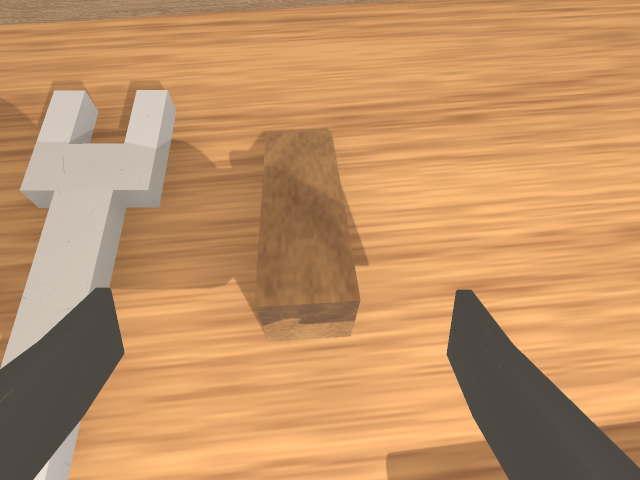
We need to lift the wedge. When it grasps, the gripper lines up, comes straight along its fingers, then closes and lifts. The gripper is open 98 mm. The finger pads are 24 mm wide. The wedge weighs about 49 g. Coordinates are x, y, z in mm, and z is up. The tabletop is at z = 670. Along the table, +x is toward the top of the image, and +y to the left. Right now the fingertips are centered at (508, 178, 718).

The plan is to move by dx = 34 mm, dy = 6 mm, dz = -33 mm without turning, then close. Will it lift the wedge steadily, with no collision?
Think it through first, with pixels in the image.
Open fingertips: (154, 261) and (401, 262)
Their height above the table: 15 mm
Way in: clear.
The fingers overlap it by 41 mm from their tips.
Width at the pads: 32 mm
Once gripped, the pads press on it head-on.
Weight: about 49 g
Center of mass: (304, 240)
The pads can hold that.
Answer: Yes

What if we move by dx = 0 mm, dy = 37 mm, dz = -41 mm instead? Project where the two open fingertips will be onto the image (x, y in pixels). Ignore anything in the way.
(65, 352) and (324, 353)

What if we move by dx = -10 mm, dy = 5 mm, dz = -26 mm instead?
(130, 372) and (420, 373)
